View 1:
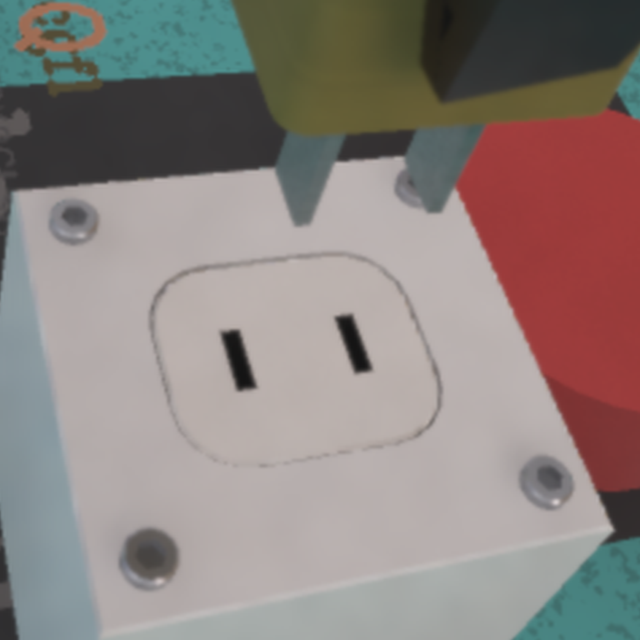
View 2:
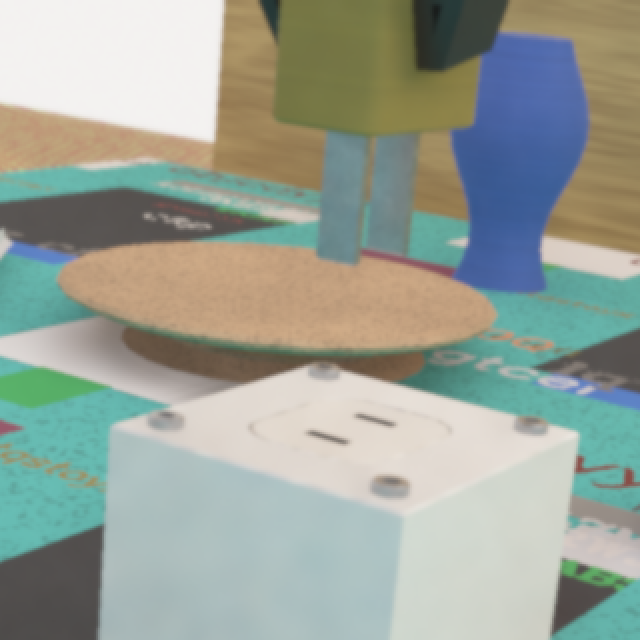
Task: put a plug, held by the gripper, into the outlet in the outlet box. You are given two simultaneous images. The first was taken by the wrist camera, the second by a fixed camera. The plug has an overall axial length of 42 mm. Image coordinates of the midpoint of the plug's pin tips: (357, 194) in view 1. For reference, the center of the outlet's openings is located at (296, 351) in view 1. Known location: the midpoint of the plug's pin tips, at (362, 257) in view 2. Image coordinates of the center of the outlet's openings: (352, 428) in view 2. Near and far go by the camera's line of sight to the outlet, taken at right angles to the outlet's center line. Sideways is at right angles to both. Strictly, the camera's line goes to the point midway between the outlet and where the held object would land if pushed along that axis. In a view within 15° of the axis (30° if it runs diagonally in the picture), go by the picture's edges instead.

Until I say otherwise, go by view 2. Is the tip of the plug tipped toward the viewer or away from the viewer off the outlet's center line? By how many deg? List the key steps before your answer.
If it were straight, the plug would be seen about 79° from end-on
It's seen about 79° from end-on
Its rear end leans 79 - 79 = 0°
Answer: 0°
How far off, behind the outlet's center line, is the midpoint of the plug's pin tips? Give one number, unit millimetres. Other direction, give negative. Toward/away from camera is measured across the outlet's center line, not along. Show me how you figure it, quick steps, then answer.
View 2: tip at (362, 257), outlet at (352, 428)
View 1: tip at (357, 194), outlet at (296, 351)
Let g be the gap along the axis, d the offset away from view 2's camera, and s the offset to the right in view 2
s ≈ -0.9 mm
In view 2 it looks 23.9 mm out along the axis: 0.96 g + 0.29 d = 23.9
In view 1 it looks 14.8 mm out along the axis: 0.57 g + 0.77 d - 0.31 s = 14.8
Solving: g = 24.7 mm, d = 0.6 mm
Answer: 0.6
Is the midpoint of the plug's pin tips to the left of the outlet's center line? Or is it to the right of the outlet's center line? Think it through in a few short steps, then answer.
Tip at (362, 257), outlet at (352, 428)
Gap along the axis ≈ 24.8 mm
Pushed straight in, it lands at (345, 426)
Its miss has a component of 6.3 px to the left
Scale that way ≈ 6.92 px/mm
Offset = 6.3 / 6.92 = 0.9 mm
Answer: Left
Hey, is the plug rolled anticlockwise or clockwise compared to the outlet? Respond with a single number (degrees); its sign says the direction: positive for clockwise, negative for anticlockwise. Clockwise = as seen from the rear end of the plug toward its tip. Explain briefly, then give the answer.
Across its tip, its midline runs from (344, 253) to (381, 261)
Matched to the outlet, that would run from (343, 253) to (381, 261)
So it's rolled about 1° clockwise
Answer: 1
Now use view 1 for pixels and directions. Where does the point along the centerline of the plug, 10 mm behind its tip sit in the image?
(388, 120)
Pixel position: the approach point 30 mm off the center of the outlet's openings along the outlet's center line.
(376, 167)
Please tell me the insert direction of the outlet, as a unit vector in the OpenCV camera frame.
[-0.21, 0.68, 0.70]
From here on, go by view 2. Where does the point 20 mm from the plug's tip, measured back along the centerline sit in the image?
(376, 112)
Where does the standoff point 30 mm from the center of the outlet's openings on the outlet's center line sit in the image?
(372, 222)
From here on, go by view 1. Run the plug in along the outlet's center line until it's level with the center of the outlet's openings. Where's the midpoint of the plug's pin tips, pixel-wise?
(294, 342)
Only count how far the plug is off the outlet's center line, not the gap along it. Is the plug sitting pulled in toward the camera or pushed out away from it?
Pushed out away from the camera, 0.9 mm.
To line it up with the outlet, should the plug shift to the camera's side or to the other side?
the camera's side
